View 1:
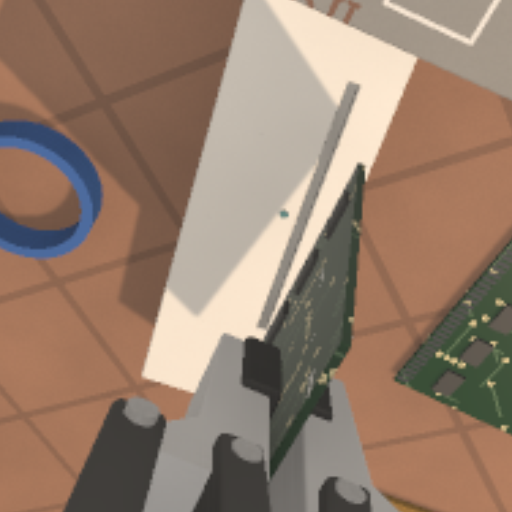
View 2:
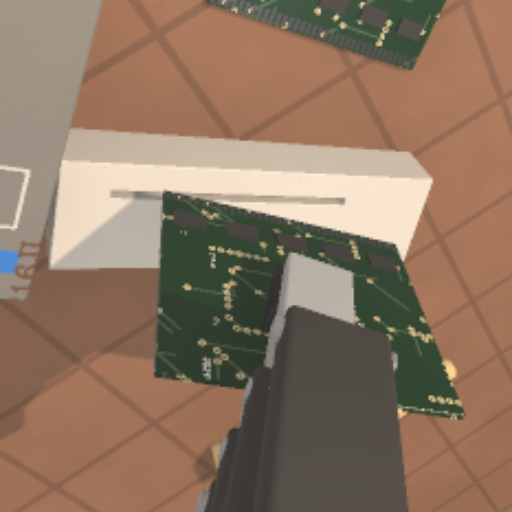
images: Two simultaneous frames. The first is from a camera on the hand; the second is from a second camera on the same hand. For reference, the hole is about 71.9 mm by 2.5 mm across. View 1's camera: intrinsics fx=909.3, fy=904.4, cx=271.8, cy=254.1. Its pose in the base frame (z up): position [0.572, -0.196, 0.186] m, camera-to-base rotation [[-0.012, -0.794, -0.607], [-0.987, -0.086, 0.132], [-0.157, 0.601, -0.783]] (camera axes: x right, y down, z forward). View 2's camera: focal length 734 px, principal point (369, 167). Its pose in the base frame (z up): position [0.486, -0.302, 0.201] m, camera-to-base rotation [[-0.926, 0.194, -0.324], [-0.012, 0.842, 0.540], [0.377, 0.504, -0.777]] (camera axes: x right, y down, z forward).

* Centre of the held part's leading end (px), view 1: (289, 297)
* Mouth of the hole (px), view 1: (302, 219)
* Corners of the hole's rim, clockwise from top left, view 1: (347, 84), (358, 88), (266, 328), (256, 325)
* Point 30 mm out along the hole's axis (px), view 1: (282, 305)
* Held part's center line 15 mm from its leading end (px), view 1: (281, 333)
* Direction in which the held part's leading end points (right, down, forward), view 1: [0.12, -0.46, 0.88]
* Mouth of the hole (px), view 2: (236, 198)
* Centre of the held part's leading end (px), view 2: (285, 220)
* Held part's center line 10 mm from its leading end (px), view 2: (290, 240)
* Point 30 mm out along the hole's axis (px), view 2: (263, 258)
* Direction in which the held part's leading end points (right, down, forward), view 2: [-0.21, -0.50, 0.84]
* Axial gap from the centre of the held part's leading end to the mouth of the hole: 15 mm
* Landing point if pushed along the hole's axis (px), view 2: (272, 193)
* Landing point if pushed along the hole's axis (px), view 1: (298, 257)
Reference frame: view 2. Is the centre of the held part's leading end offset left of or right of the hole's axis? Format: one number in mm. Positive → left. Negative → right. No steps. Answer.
-10
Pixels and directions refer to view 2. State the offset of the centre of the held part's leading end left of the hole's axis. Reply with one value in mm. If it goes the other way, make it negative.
-10
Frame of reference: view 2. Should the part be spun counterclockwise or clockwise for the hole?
Counterclockwise
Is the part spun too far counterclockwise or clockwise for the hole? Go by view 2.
Clockwise
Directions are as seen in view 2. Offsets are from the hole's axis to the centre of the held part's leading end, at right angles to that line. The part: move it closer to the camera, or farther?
Closer
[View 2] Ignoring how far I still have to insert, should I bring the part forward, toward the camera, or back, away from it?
I should bring it forward.
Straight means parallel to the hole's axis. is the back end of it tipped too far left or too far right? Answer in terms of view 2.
left
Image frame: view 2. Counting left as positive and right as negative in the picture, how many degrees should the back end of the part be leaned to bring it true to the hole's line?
-9°
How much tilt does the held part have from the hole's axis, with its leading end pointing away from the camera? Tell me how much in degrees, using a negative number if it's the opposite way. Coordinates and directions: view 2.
5
